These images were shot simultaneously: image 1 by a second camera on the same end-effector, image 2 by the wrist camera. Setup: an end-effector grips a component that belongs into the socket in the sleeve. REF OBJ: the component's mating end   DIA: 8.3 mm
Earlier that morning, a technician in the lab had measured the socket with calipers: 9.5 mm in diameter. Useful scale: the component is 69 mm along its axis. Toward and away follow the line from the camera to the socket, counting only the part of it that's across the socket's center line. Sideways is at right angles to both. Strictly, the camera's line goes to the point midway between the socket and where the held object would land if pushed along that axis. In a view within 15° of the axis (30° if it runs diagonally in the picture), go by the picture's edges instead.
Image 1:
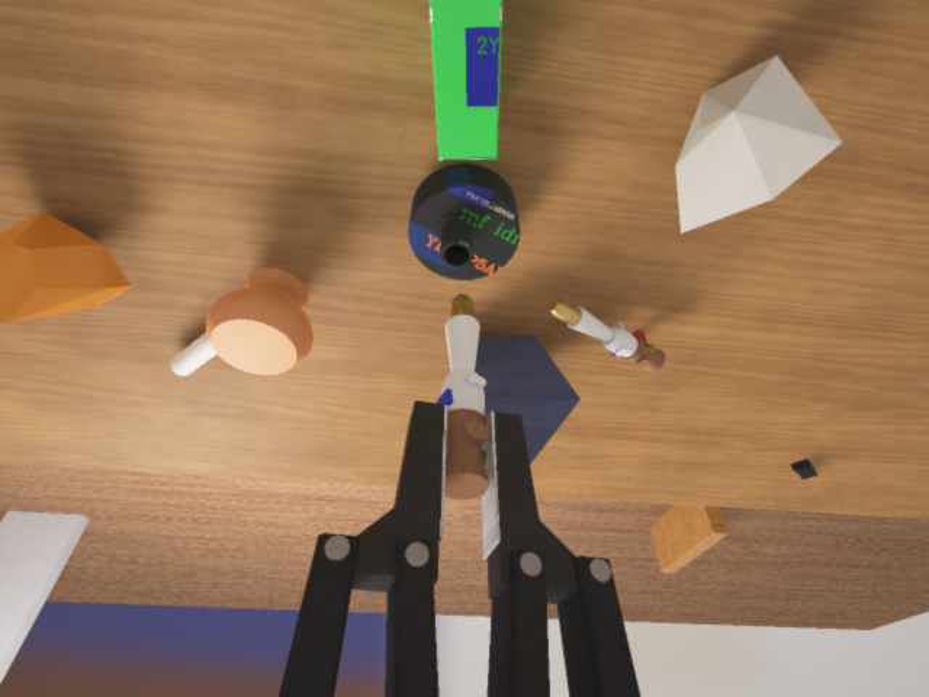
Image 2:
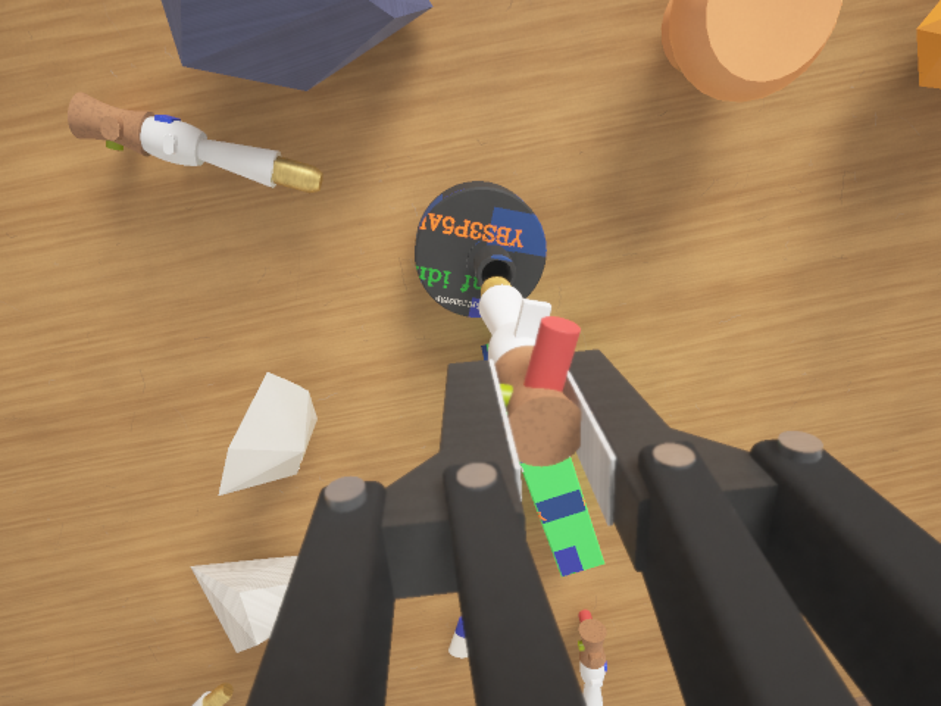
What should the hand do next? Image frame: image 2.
Shift the component 2 mm to the right and 3 mm further from the camera. Then push it straight in.
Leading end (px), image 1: (462, 300)
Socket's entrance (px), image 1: (456, 255)
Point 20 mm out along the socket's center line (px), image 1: (456, 291)
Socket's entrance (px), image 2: (496, 275)
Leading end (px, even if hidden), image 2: (495, 288)
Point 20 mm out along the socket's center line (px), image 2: (505, 295)
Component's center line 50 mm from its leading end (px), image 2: (525, 375)
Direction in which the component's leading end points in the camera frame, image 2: [-0.07, -0.43, 0.90]
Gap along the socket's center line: 21 mm
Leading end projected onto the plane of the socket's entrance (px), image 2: (487, 268)
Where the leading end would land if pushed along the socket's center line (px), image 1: (462, 262)
